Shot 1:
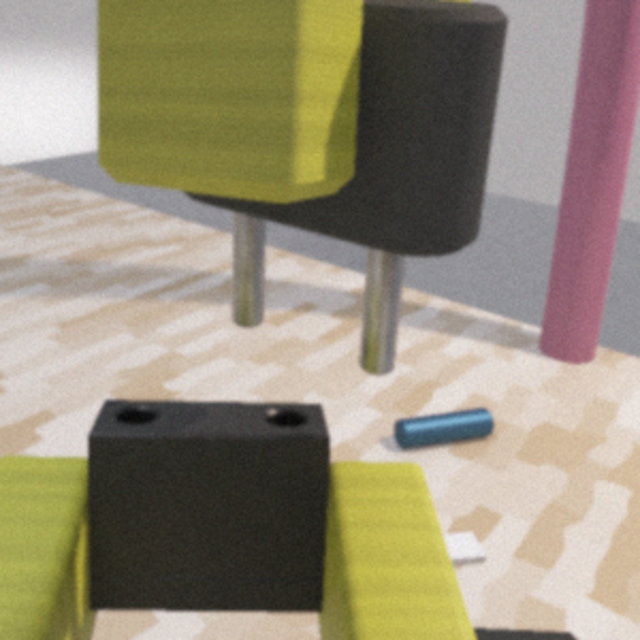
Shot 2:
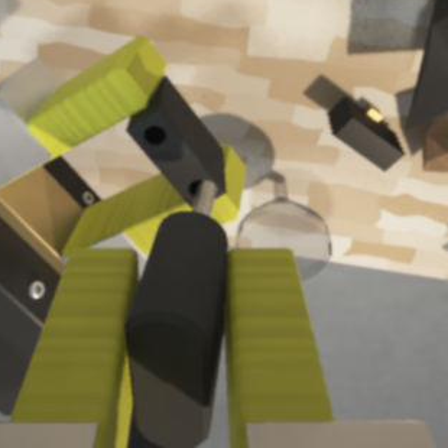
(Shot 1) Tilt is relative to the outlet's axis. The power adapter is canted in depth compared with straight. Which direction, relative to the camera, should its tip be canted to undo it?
Toward the camera

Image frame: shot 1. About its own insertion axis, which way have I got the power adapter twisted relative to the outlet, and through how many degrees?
Clockwise, through 35 degrees.

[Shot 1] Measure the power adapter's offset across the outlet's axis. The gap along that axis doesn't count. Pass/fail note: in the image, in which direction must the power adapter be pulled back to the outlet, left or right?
Left

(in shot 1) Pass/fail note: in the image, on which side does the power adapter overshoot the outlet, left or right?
Right

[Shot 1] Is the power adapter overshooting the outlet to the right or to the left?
right

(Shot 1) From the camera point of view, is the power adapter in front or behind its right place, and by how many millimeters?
Behind, 1 mm

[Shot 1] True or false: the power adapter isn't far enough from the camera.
False
